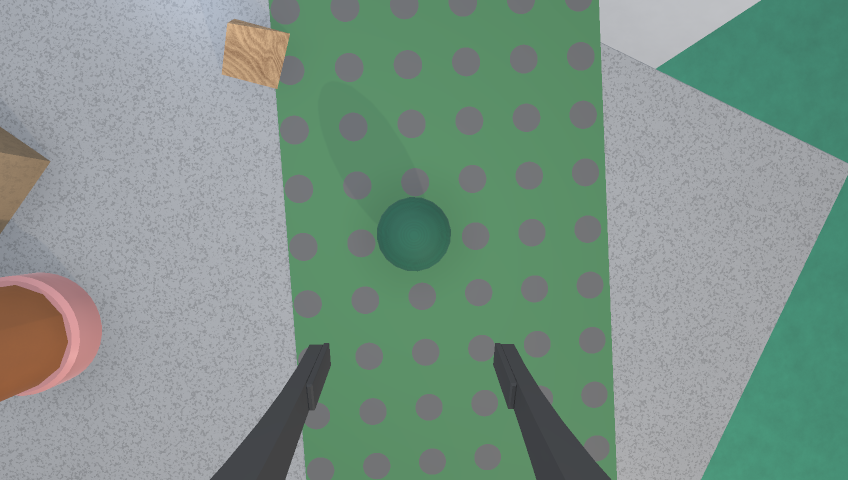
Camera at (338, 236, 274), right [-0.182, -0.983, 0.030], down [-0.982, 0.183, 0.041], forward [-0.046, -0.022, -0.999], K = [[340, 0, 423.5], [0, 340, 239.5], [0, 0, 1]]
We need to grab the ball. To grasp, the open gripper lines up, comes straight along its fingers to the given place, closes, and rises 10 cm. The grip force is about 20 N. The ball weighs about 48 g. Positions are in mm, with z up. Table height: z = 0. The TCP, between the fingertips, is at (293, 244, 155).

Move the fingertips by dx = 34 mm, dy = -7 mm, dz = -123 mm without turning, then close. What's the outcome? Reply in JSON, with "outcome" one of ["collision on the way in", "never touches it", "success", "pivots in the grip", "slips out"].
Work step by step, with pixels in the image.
Open fingertips: (373, 240) and (455, 241)
Their height above the table: 32 mm
Way in: clear.
The fingers overlap it by 20 mm from their tips.
Width at the pads: 50 mm
Once gripped, the pads press on it about 10° from head-on.
Weight: about 48 g
Center of mass: (414, 234)
The pads can hold that.
Answer: {"outcome": "success"}

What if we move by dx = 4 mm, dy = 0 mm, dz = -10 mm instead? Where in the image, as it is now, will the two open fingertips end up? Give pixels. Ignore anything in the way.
(335, 335) and (486, 334)

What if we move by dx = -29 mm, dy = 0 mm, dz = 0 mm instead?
(346, 431) and (507, 430)

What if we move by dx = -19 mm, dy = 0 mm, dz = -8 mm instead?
(345, 394) and (497, 393)

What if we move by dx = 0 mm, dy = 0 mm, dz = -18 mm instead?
(341, 337) and (483, 337)
